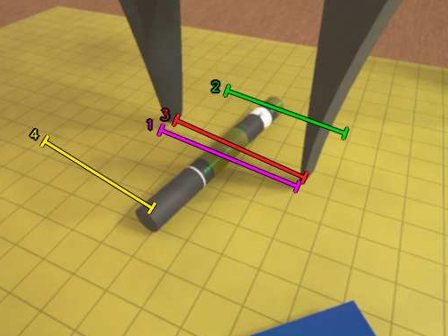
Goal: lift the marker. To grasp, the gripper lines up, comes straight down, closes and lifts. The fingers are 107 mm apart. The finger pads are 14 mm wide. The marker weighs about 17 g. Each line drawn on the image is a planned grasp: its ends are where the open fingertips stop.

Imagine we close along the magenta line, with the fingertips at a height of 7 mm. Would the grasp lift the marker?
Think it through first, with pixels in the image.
Open fingertips: [160, 130] and [297, 186]
Way in: clear.
The fingers overlap it by 9 mm from their tips.
Width at the pads: 15 mm
Once gripped, the pads press on it head-on.
Weight: about 17 g
Center of mass: [222, 152], 1 mm horizontally from the middle of where it's gripped
The pads can hold that.
Answer: Yes.
